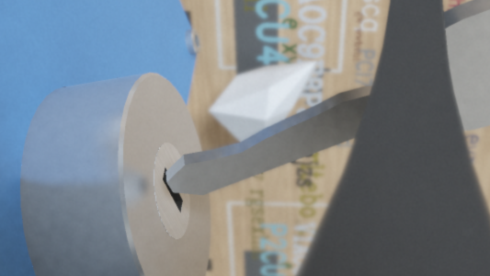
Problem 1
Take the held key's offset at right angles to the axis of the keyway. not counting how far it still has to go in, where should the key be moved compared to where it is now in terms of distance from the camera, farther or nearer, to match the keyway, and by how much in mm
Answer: farther, 5 mm

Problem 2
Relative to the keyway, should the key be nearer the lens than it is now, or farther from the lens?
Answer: Farther

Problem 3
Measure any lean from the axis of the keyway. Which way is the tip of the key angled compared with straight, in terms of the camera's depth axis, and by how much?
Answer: Toward the camera, 6°

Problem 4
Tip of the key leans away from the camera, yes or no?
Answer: No

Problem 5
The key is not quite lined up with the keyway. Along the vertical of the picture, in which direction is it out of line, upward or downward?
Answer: Upward

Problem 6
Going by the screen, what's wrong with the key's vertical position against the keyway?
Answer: It's high

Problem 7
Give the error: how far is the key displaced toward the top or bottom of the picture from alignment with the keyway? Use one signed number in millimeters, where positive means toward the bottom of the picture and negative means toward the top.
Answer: -1 mm

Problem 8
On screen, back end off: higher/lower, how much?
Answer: Higher, 12°

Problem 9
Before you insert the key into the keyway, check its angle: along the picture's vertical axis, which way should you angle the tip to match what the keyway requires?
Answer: Up

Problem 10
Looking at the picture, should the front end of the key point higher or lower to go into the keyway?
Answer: higher
